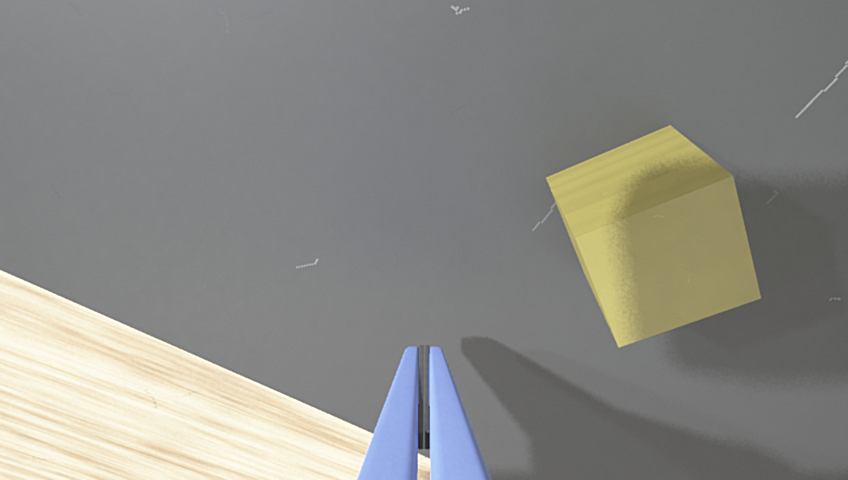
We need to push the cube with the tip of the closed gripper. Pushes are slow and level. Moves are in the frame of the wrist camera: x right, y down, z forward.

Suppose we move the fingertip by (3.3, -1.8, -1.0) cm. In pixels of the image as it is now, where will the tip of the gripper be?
(603, 269)

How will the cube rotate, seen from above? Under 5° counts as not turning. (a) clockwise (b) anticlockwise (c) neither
c

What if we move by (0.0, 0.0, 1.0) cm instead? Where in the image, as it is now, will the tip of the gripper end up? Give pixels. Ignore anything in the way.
(424, 344)

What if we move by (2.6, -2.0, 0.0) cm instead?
(552, 255)
